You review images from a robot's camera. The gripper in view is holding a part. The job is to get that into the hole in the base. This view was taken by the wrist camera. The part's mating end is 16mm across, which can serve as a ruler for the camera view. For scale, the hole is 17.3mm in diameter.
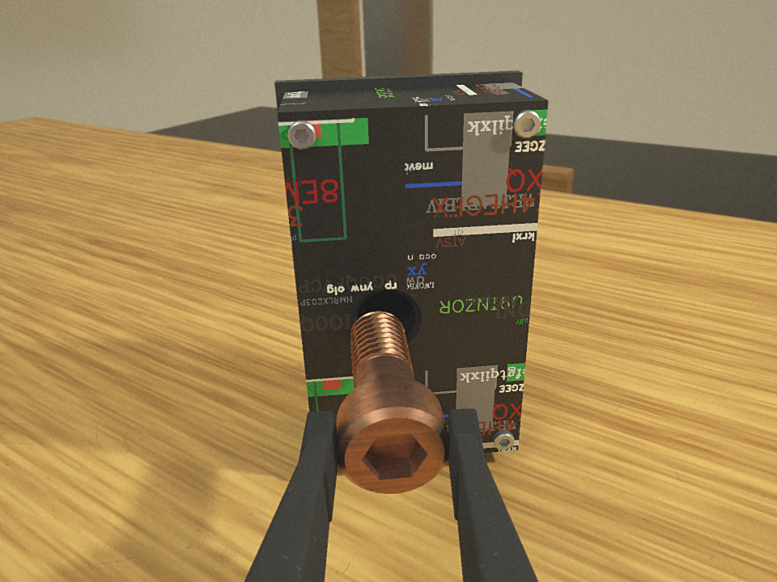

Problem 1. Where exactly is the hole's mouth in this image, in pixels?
[386, 320]
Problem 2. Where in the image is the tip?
[377, 333]
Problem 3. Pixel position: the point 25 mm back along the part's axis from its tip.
[384, 384]
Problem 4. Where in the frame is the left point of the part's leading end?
[352, 337]
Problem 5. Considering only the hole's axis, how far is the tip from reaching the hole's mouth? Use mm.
1.6 mm
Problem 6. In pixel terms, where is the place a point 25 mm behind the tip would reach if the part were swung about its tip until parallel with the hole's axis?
[384, 383]
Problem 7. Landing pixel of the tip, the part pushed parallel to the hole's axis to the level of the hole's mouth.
[376, 330]
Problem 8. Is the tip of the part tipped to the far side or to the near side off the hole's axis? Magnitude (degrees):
1 degree to the near side
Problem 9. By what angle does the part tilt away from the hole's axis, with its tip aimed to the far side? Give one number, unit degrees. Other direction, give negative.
-1
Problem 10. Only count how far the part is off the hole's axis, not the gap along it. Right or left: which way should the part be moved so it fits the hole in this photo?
right
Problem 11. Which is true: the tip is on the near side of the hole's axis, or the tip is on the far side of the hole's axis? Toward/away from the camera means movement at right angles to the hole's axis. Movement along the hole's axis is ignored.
Far side
